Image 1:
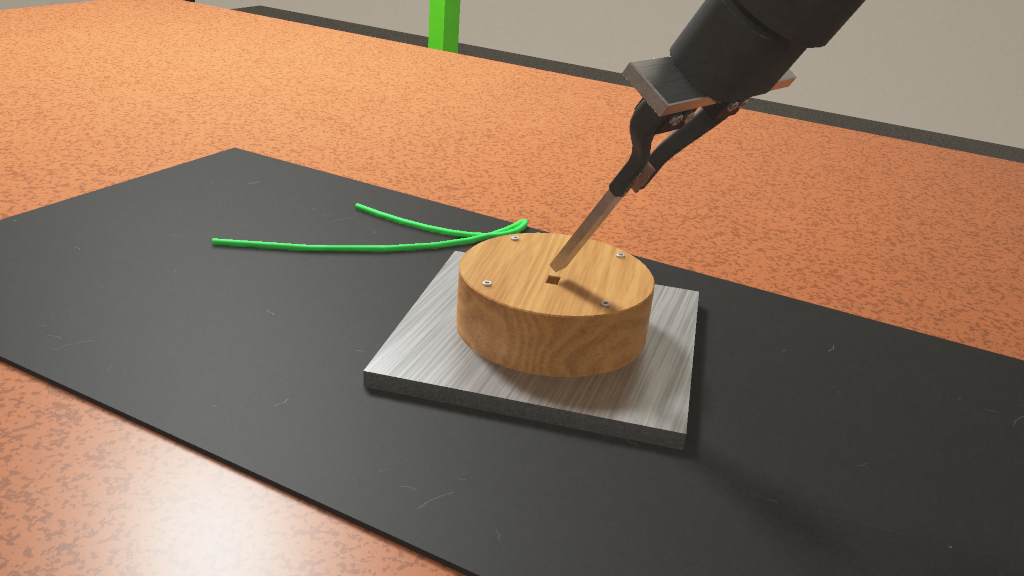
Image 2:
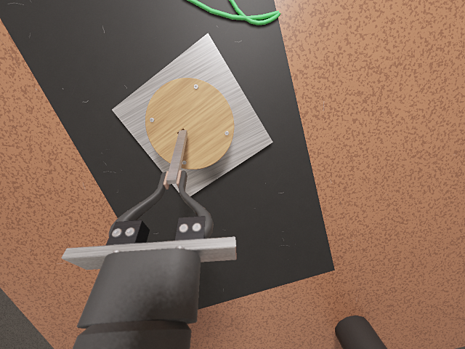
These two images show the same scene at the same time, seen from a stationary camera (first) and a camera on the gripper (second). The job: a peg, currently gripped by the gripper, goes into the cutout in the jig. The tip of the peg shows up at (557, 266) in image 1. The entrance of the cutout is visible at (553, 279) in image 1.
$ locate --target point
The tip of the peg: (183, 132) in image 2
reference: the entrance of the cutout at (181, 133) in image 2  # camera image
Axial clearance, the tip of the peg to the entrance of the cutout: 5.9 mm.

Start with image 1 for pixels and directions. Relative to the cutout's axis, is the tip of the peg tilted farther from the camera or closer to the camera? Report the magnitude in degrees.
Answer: 21° farther

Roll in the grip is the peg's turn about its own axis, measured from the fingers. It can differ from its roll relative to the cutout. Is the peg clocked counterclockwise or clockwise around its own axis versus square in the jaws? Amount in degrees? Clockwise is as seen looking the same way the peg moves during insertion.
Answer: Can't tell exactly from this view: somewhere between 2° clockwise and 27° counterclockwise. A closer look or another angle would help.

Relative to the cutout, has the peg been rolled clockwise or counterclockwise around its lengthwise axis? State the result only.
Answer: clockwise

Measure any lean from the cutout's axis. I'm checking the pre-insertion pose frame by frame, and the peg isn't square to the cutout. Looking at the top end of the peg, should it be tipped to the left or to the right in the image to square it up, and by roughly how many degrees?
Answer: To the left, about 24°

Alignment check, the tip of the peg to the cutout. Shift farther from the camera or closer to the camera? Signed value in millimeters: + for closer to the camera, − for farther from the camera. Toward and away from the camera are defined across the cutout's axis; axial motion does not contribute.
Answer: 3.5

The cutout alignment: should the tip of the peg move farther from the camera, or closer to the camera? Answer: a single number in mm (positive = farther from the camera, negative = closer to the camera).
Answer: -3.5
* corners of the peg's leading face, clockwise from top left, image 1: (549, 264), (559, 260), (565, 267), (555, 272)
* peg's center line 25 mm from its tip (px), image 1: (583, 234)
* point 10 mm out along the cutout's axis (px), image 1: (555, 261)
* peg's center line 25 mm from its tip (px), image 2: (180, 146)
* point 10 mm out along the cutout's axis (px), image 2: (179, 133)
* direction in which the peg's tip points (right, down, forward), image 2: [-0.05, -0.73, 0.68]
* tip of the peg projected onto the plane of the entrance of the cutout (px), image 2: (184, 131)
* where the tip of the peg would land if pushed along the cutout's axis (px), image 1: (556, 277)
